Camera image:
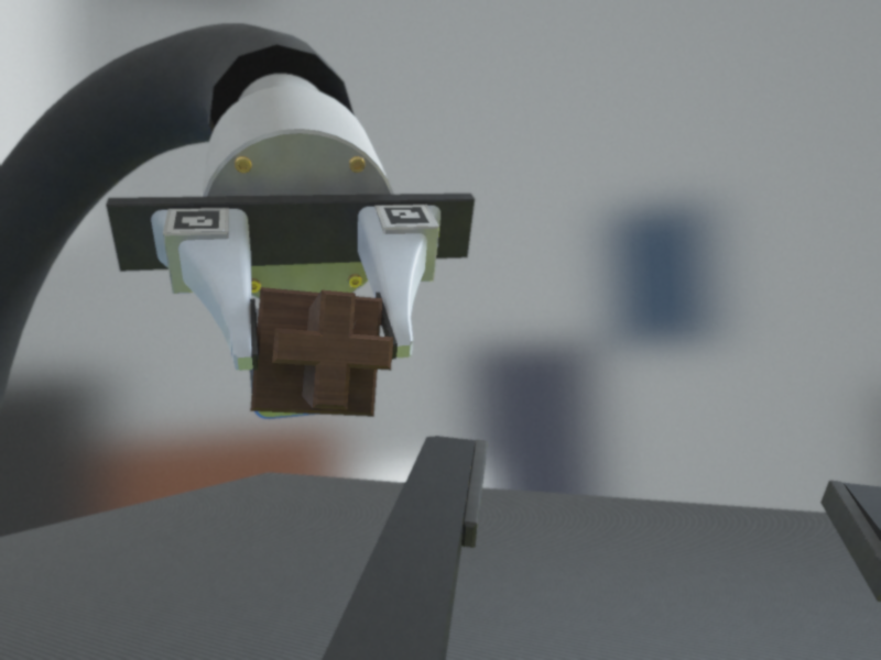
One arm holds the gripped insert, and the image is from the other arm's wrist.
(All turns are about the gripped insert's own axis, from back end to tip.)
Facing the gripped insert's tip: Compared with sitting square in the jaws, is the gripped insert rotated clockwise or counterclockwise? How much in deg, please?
Clockwise, 8°
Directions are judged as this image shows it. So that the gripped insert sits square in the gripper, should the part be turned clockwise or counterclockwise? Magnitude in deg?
Counterclockwise, 8°
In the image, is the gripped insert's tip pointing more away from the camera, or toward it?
Toward
